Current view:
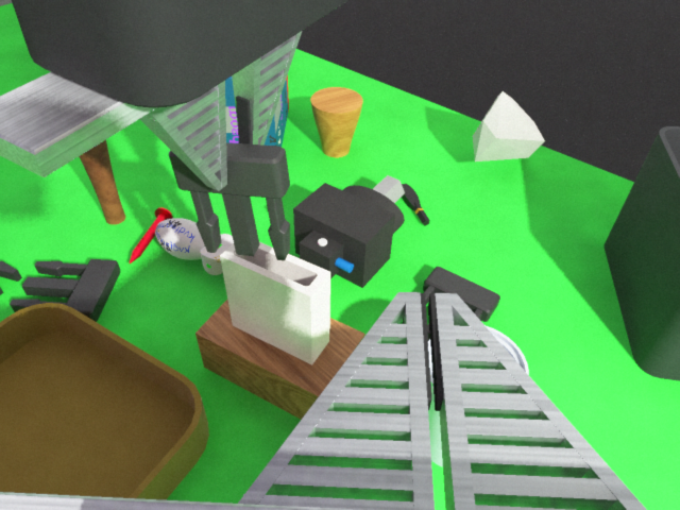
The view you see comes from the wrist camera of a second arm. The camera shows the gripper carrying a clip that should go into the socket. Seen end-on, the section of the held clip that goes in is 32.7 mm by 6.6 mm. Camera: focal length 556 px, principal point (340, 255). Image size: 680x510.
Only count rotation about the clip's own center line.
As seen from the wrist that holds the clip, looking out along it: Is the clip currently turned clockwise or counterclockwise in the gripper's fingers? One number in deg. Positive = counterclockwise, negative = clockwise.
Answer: +17
